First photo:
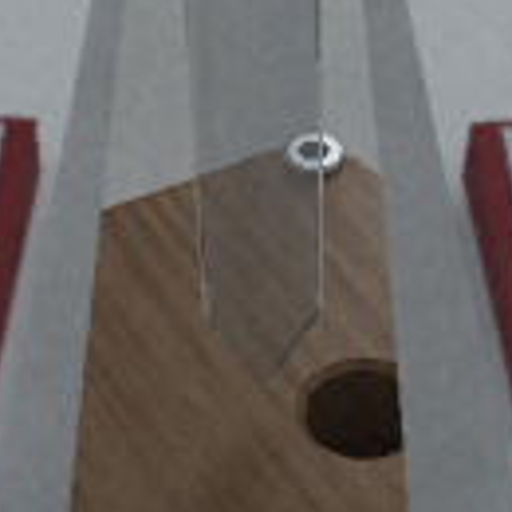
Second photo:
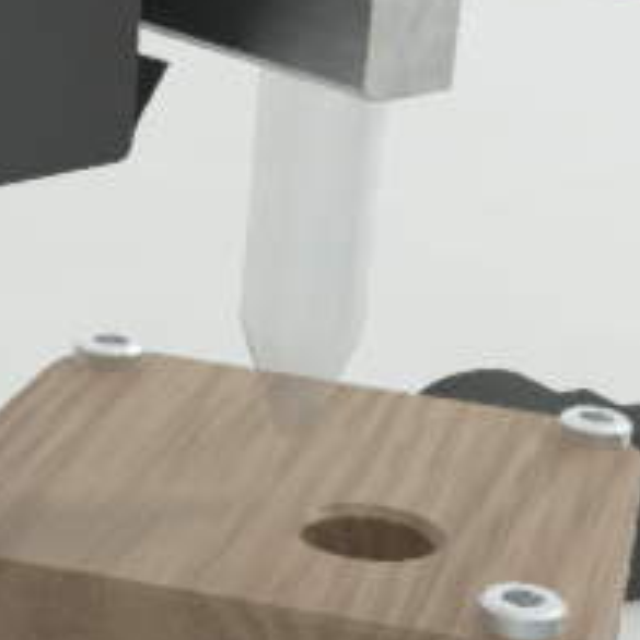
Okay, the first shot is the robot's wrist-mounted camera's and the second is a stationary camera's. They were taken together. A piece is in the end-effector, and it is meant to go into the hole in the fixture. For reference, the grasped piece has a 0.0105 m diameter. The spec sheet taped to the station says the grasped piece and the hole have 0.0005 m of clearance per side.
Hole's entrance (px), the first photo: (364,407)
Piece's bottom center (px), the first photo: (263,370)
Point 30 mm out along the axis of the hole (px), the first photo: (385,184)
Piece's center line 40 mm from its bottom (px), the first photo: (253,20)
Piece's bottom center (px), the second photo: (291,432)
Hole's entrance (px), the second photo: (368,531)
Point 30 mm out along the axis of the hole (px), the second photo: (406,176)
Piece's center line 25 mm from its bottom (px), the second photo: (319,135)
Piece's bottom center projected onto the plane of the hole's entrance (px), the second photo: (285,496)
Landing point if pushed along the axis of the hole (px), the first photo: (262,408)

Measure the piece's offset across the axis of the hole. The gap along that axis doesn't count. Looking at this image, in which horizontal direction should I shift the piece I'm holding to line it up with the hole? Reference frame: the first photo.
To the right.

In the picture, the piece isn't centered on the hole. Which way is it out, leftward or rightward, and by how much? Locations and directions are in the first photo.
Leftward, 9.6 mm

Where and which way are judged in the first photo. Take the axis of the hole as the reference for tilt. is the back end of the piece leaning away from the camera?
yes
